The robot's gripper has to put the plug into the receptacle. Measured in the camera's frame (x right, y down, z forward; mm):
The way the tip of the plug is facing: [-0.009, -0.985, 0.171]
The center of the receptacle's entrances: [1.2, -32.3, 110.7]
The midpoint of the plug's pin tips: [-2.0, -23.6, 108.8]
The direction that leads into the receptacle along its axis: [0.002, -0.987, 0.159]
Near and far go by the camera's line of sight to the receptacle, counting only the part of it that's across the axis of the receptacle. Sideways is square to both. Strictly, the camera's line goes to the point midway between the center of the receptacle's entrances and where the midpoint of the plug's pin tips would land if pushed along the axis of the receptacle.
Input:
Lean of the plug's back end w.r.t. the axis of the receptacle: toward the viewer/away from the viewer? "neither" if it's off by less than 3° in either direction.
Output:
neither
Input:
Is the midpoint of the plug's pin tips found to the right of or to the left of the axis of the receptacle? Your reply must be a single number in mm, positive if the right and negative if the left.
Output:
-3
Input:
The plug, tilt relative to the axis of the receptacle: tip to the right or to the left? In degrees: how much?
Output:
Left, 1°
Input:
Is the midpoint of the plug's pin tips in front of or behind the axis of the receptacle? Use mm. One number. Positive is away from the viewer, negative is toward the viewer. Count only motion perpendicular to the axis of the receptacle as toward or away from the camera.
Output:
-1
